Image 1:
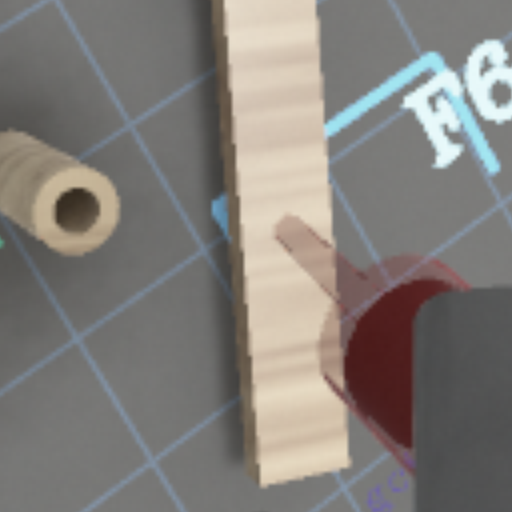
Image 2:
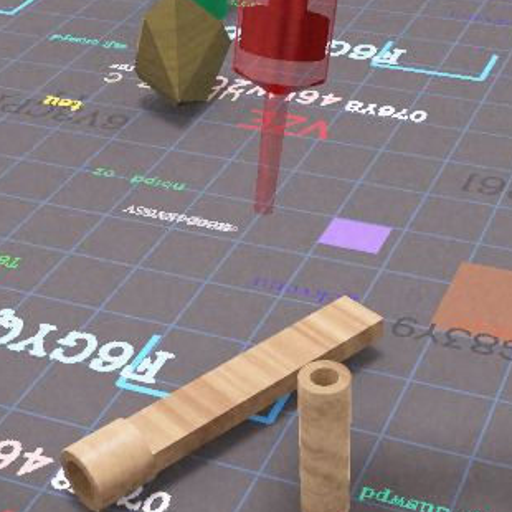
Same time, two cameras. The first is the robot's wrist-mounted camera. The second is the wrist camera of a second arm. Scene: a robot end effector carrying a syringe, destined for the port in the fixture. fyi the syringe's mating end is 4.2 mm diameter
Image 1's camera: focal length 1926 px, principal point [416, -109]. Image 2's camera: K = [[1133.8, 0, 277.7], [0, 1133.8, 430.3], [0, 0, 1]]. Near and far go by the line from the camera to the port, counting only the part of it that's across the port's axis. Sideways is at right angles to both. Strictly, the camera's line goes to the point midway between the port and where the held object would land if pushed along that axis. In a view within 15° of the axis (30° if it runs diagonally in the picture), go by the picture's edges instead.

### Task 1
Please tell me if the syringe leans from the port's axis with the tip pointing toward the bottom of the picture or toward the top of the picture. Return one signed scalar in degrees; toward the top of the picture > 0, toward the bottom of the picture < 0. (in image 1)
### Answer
10

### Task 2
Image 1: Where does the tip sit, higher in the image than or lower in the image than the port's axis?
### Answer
higher

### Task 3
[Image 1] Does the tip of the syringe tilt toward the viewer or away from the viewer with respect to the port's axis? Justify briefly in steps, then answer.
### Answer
Tip at [287, 228]
20 mm back along its center line: [373, 311]
If it were straight, that would be at [361, 263]
The difference has a component of 36.2 px away from the viewer
At about 9.21 px/mm, that's 36.2 / 9.21 = 3.9 mm
Its tail end leans asin(3.9 / 20) = 11° that way, so its tip points toward the viewer
Final answer: toward

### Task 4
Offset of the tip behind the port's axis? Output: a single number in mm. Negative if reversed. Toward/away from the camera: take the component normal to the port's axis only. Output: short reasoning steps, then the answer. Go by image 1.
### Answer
Image 1: tip at [287, 228], port at [76, 210]
Image 2: tip at [263, 211], port at [324, 376]
Let g be the gap along the axis, d the offset away from image 1's camera, and s the offset downward in image 1
s ≈ -9.2 mm
In image 1 it looks 20.0 mm out along the axis: 0.3 g + 0.95 d + 0.06 s = 20.0
In image 2 it looks 29.8 mm out along the axis: 0.78 g + 0.63 d + 0.09 s = 29.8
Solving: g = 29.3 mm, d = 12.4 mm
Final answer: 12.4
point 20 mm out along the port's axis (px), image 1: [124, 240]
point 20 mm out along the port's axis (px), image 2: [323, 289]
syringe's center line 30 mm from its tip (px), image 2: [283, 39]
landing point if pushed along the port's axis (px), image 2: [269, 343]
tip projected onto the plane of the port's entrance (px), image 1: [199, 187]

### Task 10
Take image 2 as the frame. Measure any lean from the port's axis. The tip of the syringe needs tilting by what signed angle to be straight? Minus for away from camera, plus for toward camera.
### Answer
-13°

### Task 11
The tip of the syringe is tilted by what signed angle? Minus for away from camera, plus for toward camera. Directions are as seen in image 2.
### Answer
+13°
